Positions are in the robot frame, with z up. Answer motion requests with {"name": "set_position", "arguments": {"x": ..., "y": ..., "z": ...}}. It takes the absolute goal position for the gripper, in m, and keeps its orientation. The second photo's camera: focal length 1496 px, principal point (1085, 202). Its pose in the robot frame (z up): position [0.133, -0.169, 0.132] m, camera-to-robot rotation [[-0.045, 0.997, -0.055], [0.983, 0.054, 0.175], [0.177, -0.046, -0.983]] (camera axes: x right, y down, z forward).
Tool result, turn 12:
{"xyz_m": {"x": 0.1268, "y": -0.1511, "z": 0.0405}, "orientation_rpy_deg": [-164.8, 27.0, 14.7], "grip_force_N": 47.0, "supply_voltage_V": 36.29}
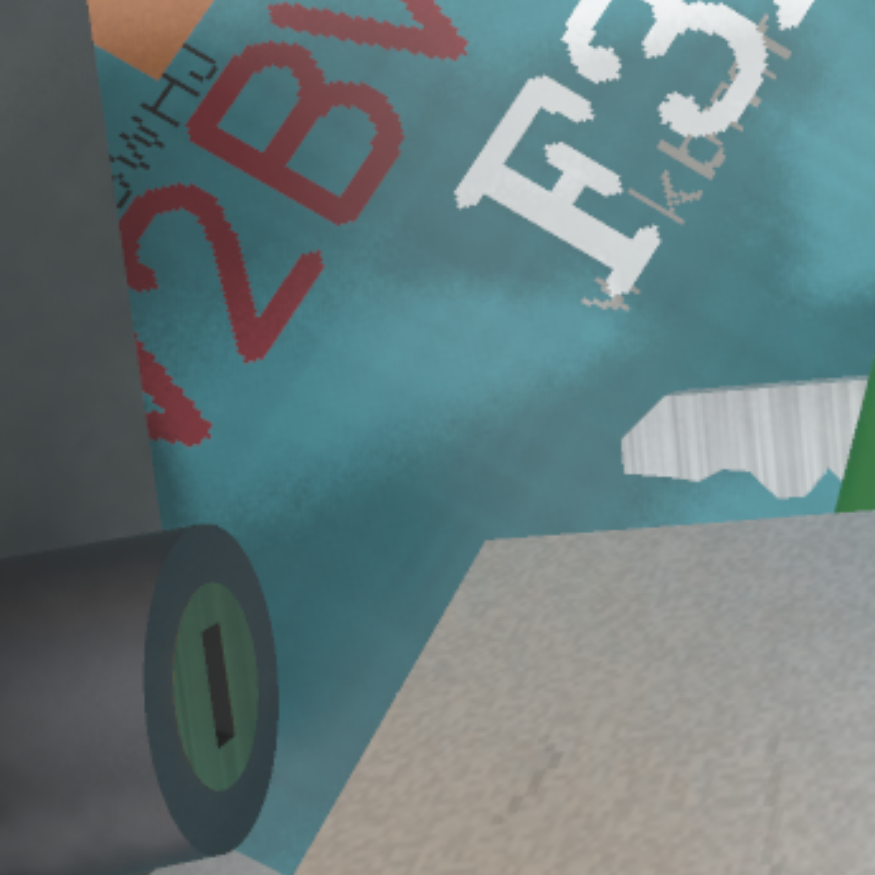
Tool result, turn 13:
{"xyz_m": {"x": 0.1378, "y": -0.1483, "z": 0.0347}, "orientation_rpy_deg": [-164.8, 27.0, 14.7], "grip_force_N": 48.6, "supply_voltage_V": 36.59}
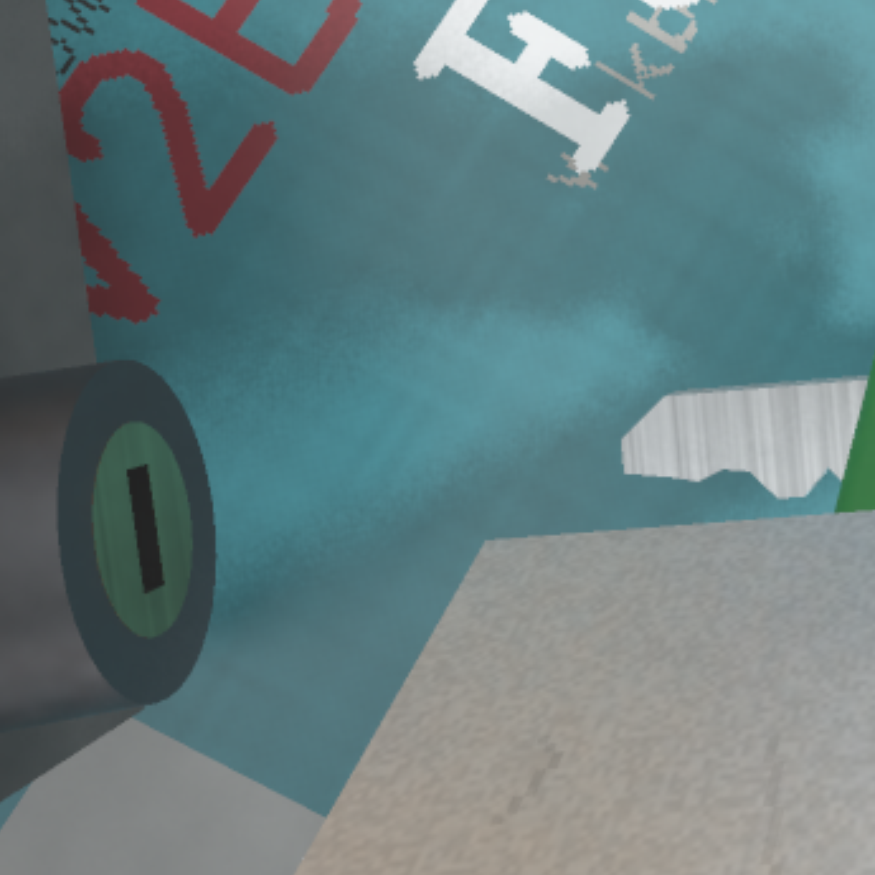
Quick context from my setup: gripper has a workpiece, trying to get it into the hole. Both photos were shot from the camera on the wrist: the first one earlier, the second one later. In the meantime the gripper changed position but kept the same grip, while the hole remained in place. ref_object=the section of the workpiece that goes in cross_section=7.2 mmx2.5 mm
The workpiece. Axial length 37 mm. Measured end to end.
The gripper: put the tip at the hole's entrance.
{"name": "set_position", "arguments": {"x": 0.1433, "y": -0.1768, "z": 0.0332}}
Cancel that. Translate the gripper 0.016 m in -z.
{"name": "set_position", "arguments": {"x": 0.1378, "y": -0.1483, "z": 0.0187}}
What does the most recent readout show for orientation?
[-164.8, 27.0, 14.7]
